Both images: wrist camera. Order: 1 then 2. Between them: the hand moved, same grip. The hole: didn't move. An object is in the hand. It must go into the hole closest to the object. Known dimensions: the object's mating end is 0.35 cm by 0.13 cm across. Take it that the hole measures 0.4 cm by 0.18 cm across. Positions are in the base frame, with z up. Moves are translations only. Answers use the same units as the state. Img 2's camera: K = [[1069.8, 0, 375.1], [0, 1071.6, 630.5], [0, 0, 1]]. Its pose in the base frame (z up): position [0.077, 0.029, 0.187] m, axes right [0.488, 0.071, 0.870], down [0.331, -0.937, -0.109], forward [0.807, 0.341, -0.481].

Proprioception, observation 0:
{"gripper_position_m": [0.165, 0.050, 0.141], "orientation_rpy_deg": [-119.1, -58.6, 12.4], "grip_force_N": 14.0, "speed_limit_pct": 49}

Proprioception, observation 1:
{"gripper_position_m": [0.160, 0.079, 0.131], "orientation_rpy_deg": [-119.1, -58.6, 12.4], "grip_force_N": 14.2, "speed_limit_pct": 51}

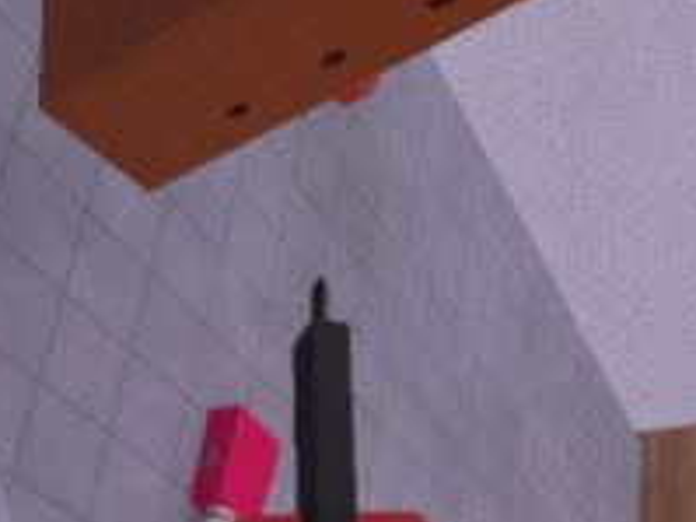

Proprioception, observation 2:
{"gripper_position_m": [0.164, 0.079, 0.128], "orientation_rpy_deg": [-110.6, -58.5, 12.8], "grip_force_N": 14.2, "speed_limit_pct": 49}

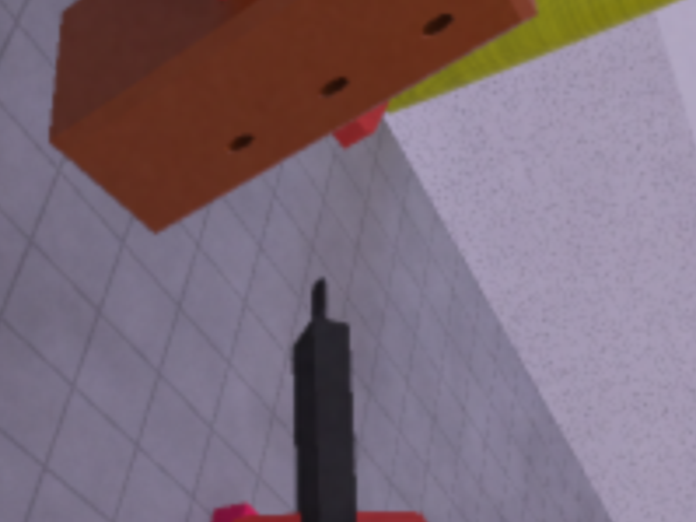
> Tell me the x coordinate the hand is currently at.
0.164 m

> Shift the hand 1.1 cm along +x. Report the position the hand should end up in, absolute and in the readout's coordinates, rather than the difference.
[0.175, 0.079, 0.128]

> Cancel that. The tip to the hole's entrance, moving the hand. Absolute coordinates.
[0.163, 0.108, 0.128]

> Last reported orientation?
[-110.6, -58.5, 12.8]

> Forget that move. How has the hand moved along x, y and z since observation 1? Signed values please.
[0.004, 0.000, -0.003]
